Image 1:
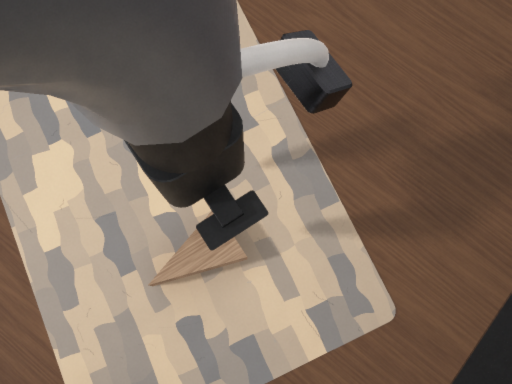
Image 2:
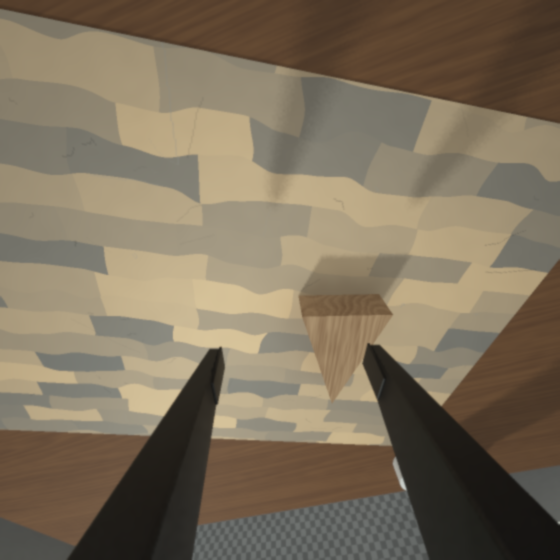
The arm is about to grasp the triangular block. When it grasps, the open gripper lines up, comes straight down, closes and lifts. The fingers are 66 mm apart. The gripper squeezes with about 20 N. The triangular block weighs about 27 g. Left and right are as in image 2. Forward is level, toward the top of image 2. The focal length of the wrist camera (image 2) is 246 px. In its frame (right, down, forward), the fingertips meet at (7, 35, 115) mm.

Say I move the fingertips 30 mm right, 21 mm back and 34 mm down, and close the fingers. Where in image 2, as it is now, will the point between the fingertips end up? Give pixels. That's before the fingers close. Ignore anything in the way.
(336, 334)

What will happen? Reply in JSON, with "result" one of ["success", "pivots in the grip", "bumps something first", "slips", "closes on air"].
{"result": "success"}

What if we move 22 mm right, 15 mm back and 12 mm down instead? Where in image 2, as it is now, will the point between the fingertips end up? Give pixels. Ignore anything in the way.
(333, 355)

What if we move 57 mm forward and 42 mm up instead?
(322, 319)

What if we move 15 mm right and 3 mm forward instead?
(326, 349)
